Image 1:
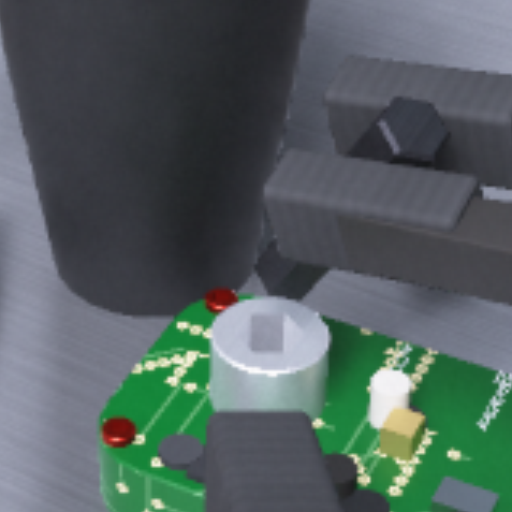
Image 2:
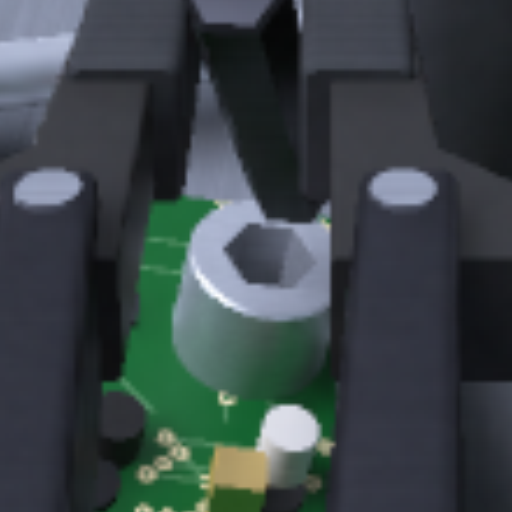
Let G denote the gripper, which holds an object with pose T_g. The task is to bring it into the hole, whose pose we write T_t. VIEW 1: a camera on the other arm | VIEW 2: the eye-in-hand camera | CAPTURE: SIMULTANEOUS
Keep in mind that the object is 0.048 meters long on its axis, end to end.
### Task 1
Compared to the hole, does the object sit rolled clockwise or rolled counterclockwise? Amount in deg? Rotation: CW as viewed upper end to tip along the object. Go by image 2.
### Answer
2° clockwise
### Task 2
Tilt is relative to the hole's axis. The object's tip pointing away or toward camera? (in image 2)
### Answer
away
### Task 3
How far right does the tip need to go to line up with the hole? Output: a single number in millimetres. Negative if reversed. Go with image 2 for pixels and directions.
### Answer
-1
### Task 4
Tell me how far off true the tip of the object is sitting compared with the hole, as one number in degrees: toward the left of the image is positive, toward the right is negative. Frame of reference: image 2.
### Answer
-11°
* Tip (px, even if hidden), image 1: [283, 273]
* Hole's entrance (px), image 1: [269, 333]
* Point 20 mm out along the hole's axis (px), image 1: [273, 228]
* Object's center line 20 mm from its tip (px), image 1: [333, 218]
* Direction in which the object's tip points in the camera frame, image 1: [-0.21, 0.42, 0.88]
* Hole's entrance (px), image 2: [269, 255]
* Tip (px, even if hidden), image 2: [292, 185]
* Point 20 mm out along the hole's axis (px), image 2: [304, 116]
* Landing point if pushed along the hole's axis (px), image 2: [271, 267]
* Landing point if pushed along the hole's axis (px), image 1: [281, 335]
